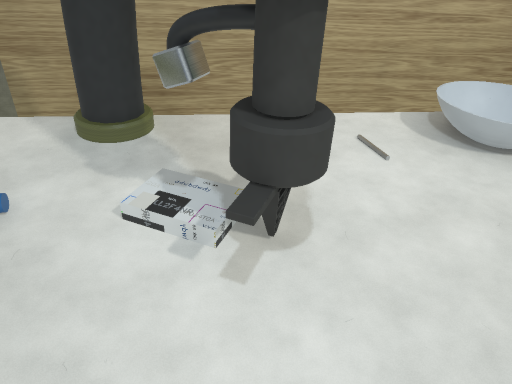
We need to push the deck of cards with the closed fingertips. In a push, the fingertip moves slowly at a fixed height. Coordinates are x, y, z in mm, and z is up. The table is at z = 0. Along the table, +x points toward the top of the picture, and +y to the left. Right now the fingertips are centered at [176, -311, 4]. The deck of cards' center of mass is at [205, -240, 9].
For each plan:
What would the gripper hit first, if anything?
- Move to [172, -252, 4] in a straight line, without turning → The deck of cards
